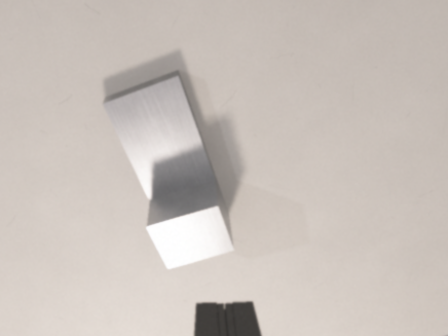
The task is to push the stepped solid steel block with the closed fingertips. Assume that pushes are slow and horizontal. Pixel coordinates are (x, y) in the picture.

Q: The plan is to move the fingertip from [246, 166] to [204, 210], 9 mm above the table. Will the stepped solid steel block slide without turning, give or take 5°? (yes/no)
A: no
